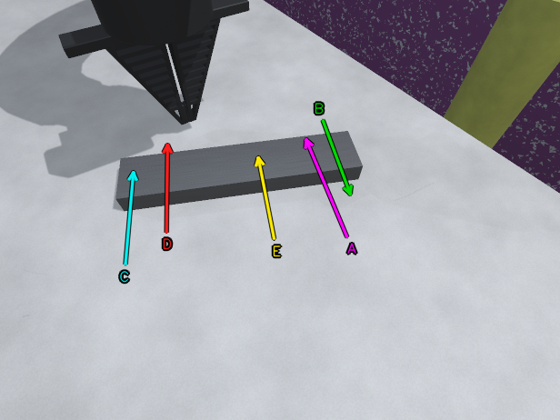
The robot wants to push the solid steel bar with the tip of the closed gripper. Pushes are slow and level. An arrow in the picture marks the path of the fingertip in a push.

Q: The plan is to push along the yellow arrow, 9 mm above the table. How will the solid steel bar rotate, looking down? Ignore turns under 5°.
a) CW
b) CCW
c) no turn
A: b
